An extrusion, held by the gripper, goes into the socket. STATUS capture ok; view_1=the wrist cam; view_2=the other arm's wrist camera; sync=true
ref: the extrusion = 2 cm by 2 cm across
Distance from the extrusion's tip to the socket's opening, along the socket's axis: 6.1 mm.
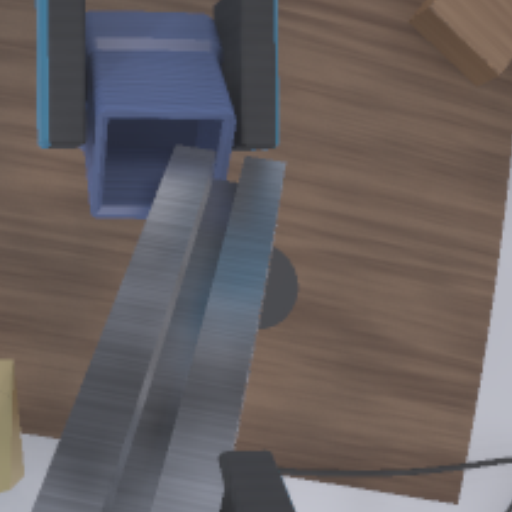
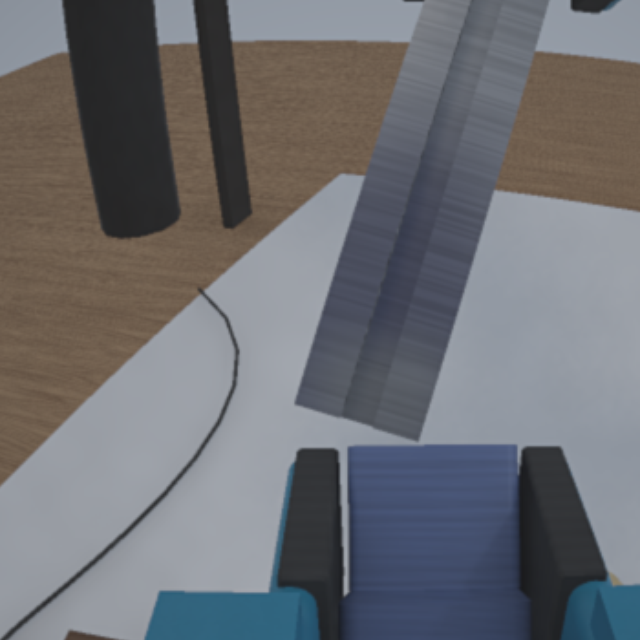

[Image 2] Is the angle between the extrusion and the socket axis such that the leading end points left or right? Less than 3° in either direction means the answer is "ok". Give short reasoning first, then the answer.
Leading end at [358, 421]
50 mm back along its center line: [443, 142]
If it were straight, that would be at [357, 152]
The difference has a component of 85.5 px right
At about 5.66 px/mm, that's 85.5 / 5.66 = 15.1 mm
Its rear end leans asin(15.1 / 50) = 18° that way, so its leading end points left
So: left
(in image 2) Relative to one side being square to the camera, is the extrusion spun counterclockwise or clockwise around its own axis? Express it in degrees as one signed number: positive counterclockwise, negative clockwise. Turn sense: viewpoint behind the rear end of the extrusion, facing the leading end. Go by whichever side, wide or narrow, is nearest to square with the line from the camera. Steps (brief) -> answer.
Across its leading end, its midline runs from [300, 404] to [415, 439]
Square to the camera, that would run from [300, 404] to [415, 438]
So it's rolled about 1° clockwise
So: -1
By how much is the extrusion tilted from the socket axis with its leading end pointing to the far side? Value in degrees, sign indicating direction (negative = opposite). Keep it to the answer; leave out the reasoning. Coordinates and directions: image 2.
+11
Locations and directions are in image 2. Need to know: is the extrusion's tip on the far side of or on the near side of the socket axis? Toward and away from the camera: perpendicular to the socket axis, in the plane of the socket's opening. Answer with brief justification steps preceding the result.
Image 2: leading end at [358, 421], socket at [428, 455]
Image 1: leading end at [225, 201], socket at [161, 167]
Let g be the gap along the axis, d the offset away from image 2's camera, and s the offset to the right in image 2
s ≈ -11.5 mm
In image 2 it looks 5.8 mm out along the axis: 0.99 g - 0.12 d - 0.01 s = 5.8
In image 1 it looks 8.1 mm out along the axis: 0.63 g + 0.75 d - 0.2 s = 8.1
Solving: g = 6.1 mm, d = 2.6 mm
So: far side
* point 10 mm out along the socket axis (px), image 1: [167, 202]
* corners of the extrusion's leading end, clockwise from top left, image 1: [175, 144], [286, 162], [271, 257], [167, 239]
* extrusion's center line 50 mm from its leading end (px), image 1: [181, 361]
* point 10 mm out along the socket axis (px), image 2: [427, 394]
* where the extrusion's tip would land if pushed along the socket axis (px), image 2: [358, 457]
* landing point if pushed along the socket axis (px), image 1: [219, 181]
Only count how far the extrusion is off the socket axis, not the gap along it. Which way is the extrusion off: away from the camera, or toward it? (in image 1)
away
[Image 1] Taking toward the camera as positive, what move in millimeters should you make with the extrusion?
6.0 mm
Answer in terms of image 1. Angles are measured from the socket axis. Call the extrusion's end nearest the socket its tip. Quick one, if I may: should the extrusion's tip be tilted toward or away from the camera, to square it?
Toward
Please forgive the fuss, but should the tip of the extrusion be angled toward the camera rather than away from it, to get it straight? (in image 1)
Yes
